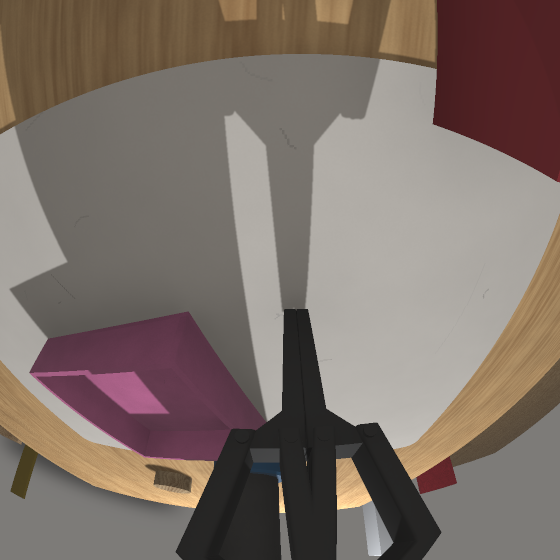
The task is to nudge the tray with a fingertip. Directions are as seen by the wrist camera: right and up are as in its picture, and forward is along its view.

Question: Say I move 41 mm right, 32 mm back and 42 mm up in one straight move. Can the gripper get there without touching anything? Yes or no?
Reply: Yes

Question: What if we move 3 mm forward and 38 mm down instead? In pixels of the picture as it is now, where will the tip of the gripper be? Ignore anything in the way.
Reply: [294, 395]
